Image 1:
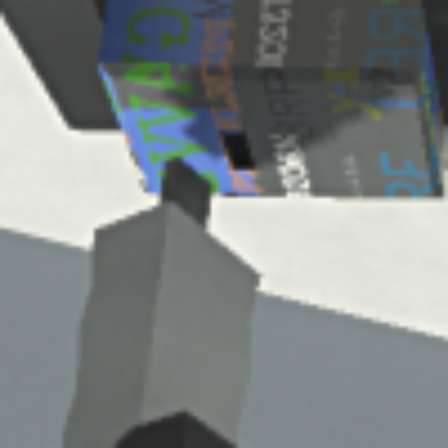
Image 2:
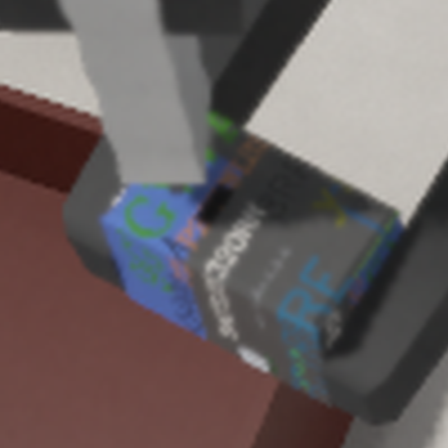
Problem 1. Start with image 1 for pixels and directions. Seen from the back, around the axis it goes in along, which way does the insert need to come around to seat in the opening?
Clockwise
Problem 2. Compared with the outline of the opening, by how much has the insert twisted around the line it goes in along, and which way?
Anticlockwise, 30°.
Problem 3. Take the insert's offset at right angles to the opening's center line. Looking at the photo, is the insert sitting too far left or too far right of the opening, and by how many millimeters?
Too far left, 3.3 mm
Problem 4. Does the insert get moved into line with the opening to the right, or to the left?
right
